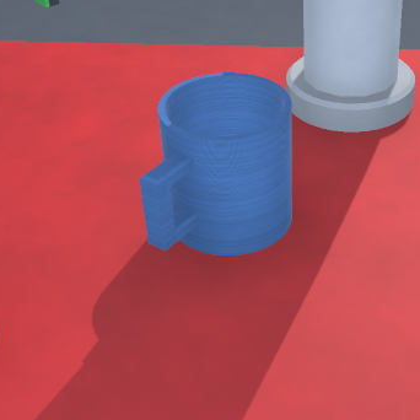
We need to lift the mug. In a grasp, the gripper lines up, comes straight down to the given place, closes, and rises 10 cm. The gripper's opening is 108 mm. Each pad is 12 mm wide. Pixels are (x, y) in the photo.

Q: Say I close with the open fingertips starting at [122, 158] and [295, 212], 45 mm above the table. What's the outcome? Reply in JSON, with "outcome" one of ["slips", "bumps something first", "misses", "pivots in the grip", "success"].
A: {"outcome": "success"}
